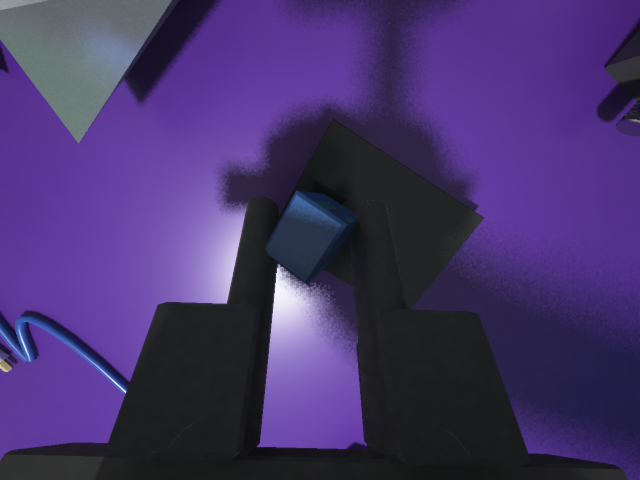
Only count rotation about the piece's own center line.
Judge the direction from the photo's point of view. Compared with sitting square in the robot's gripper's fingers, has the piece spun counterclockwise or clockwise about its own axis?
clockwise
